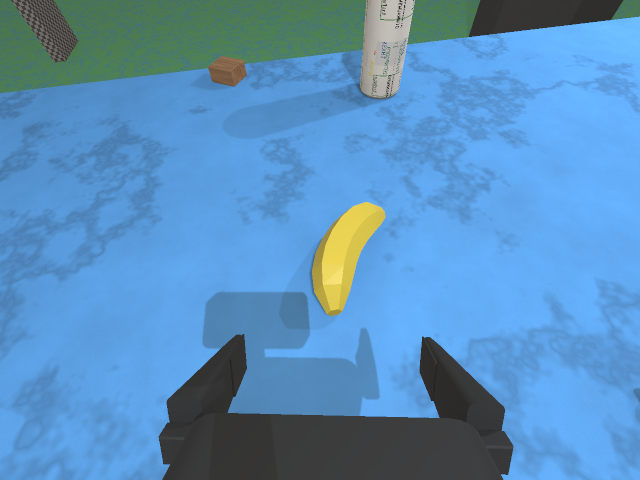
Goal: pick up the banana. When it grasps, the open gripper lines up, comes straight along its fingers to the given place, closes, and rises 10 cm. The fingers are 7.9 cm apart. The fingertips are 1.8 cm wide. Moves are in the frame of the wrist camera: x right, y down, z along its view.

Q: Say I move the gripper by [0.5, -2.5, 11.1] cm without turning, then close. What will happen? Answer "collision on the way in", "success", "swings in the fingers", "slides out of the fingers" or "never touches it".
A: success
